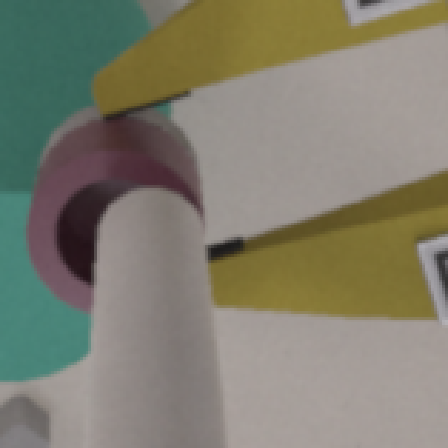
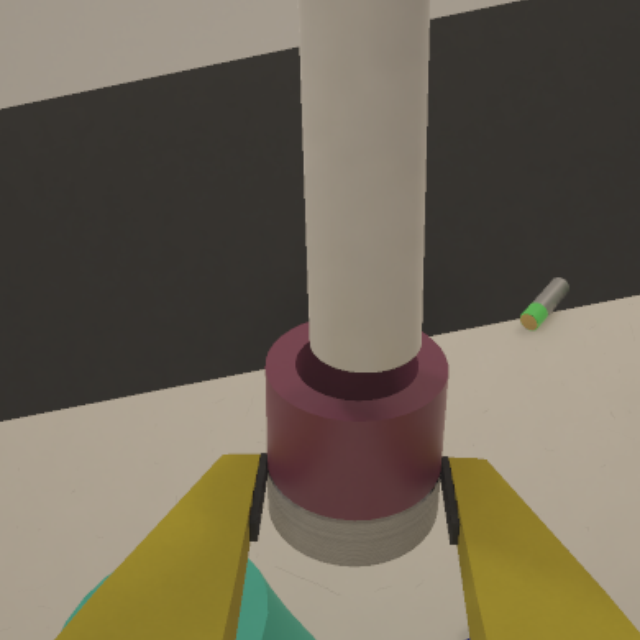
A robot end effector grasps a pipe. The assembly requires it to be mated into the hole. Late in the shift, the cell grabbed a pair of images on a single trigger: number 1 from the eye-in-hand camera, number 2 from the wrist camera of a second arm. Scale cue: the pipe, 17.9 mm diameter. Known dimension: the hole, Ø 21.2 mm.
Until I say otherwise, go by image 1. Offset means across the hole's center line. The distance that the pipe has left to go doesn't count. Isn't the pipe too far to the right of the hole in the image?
Yes
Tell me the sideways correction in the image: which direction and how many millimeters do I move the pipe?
Left, 6.1 mm
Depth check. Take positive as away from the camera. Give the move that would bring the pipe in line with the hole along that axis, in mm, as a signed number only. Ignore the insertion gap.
+3.5
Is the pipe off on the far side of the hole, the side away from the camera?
No
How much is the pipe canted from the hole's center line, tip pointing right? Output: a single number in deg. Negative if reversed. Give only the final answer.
-0.7
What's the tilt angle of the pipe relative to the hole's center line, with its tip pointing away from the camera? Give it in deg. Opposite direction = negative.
-1.8
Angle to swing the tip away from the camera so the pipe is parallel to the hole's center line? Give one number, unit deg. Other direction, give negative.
1.8
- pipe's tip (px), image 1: (151, 237)
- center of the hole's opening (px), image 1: (115, 235)
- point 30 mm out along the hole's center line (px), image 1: (110, 308)
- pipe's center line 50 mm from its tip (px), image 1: (154, 387)
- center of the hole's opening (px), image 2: (357, 362)
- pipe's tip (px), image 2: (365, 339)
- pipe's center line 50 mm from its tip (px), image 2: (364, 27)
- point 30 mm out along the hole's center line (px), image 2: (361, 202)
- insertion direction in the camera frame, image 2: [-0.03, 0.93, 0.37]
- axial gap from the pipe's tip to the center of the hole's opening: 9.1 mm
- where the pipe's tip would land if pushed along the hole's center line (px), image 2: (364, 387)
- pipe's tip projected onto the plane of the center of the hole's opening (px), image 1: (151, 218)
